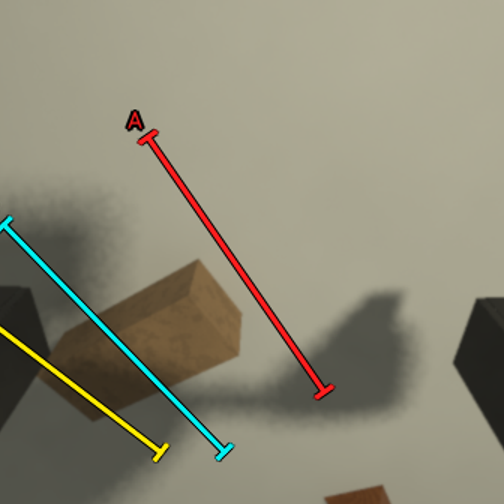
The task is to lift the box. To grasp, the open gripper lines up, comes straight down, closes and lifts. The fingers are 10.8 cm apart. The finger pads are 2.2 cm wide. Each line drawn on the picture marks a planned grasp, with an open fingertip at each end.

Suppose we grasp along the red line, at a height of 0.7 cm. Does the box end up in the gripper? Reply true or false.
false
